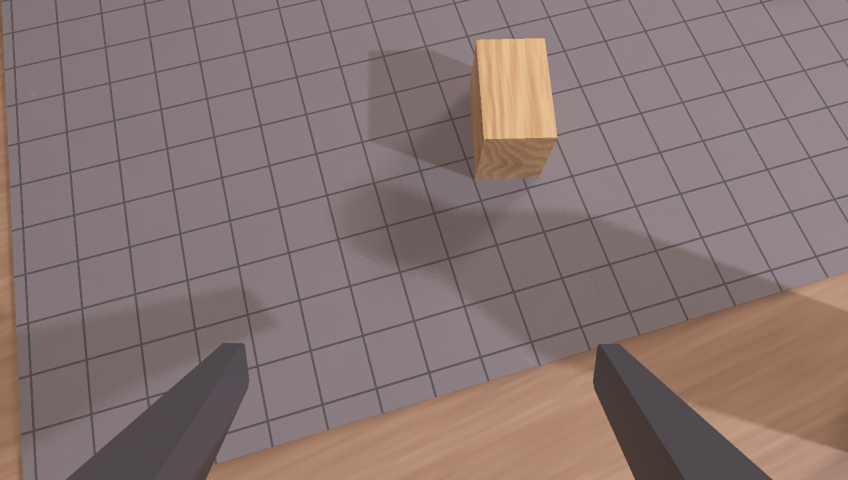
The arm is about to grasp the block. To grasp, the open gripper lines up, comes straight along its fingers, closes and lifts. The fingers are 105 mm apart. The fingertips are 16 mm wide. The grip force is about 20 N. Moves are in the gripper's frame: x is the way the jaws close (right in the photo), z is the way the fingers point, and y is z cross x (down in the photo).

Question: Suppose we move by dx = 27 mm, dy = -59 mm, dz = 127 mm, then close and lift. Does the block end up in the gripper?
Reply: Yes.

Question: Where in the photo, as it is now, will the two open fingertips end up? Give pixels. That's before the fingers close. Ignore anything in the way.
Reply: [369, 110] and [587, 111]

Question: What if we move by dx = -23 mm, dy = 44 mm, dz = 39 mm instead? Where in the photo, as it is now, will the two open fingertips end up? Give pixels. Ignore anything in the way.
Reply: [230, 403] and [496, 404]

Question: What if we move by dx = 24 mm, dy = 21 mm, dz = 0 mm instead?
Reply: [331, 421] and [663, 421]
